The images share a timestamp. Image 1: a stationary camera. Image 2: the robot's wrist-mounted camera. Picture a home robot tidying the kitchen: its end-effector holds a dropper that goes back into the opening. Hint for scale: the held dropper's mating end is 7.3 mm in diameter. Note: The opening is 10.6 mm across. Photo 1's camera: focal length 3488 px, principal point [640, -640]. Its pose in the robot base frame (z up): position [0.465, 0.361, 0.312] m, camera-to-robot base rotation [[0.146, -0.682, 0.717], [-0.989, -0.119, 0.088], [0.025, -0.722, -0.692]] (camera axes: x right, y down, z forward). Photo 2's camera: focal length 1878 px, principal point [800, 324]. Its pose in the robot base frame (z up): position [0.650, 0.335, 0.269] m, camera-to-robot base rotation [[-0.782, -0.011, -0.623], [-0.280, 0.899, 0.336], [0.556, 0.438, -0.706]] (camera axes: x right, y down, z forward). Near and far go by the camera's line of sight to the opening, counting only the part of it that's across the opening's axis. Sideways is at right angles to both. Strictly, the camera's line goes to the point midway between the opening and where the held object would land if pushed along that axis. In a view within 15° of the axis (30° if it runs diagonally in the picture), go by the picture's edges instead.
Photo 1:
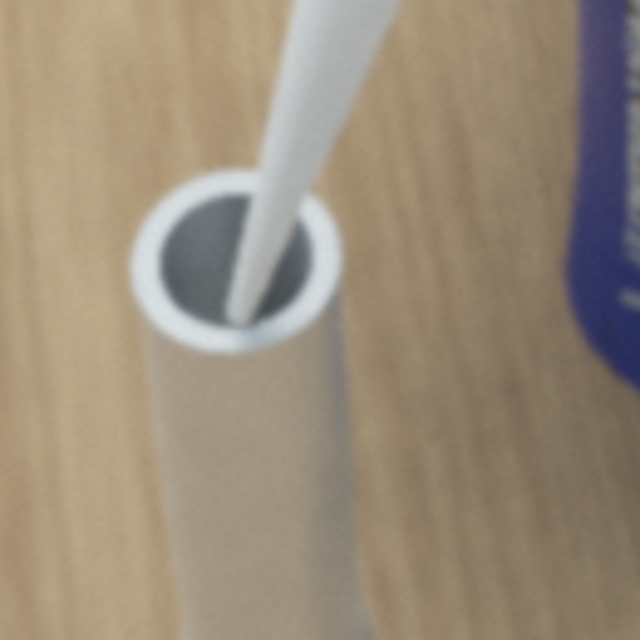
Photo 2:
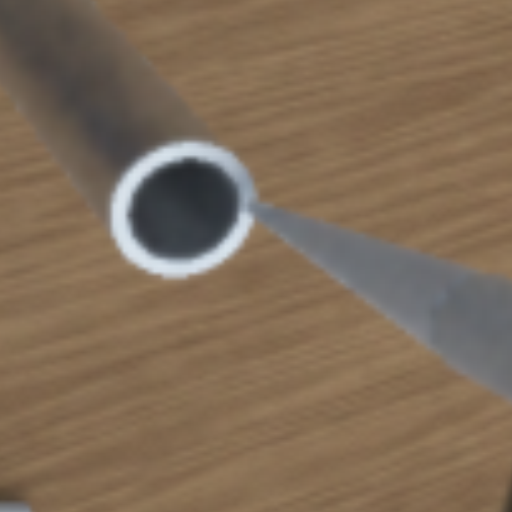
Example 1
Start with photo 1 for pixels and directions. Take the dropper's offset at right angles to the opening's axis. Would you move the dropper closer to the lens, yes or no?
No
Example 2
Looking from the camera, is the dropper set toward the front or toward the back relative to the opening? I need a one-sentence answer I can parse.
It is set toward the front.
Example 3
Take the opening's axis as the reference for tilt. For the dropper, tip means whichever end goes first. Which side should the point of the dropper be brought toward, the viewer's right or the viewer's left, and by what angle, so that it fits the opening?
The viewer's right, 13.3°
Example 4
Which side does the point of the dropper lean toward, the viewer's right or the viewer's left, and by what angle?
The viewer's left, 13.3°
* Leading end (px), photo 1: [238, 315]
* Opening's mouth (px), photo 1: [236, 259]
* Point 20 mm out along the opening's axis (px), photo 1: [218, 85]
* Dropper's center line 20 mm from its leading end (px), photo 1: [297, 143]
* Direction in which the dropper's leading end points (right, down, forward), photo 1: [-0.25, 0.71, 0.66]
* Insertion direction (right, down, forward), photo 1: [-0.02, 0.72, 0.69]
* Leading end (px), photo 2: [253, 207]
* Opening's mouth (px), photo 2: [184, 210]
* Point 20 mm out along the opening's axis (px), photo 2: [260, 301]
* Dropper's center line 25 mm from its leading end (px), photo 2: [354, 259]
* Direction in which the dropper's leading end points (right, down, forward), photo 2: [-0.57, -0.22, 0.79]
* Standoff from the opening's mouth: 2 mm
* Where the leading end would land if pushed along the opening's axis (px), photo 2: [244, 197]
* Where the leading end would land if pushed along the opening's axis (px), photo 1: [240, 335]
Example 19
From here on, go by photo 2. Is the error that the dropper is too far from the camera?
Yes
